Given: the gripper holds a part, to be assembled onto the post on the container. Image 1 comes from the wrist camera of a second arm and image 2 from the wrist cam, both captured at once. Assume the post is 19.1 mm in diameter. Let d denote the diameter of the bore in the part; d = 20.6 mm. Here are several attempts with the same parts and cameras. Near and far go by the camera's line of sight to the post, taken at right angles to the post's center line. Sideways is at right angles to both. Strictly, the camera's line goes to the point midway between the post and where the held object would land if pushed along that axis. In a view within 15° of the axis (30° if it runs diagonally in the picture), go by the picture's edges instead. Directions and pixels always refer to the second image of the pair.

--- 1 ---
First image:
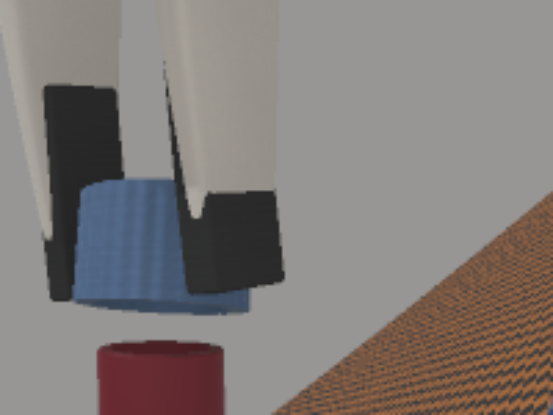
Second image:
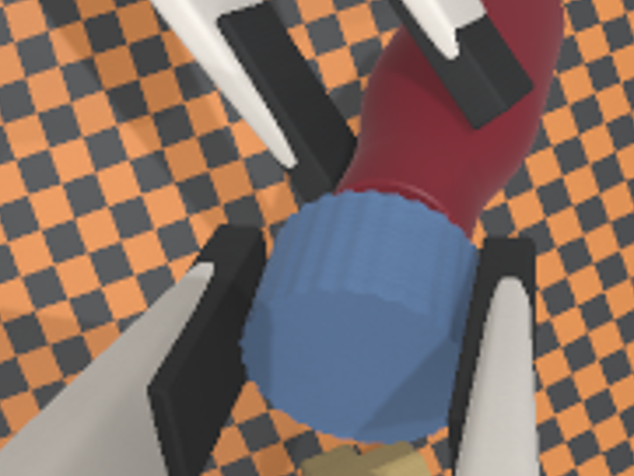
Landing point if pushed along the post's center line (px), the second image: (390, 246)

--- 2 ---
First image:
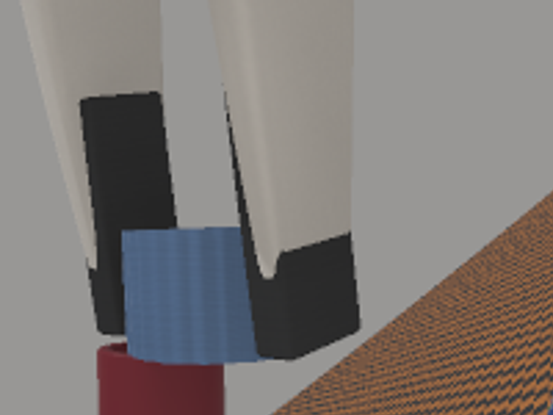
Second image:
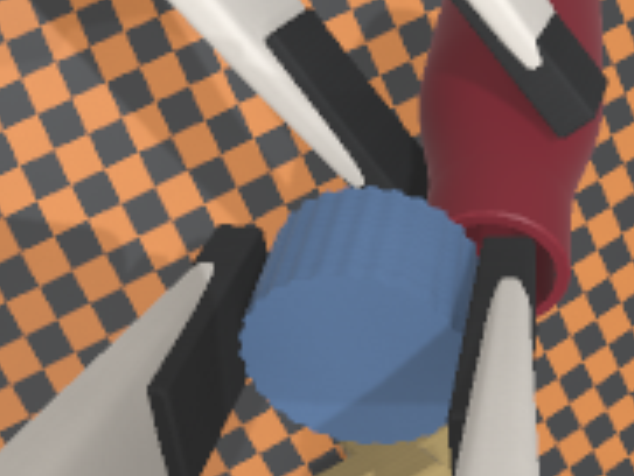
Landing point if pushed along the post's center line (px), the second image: (379, 267)
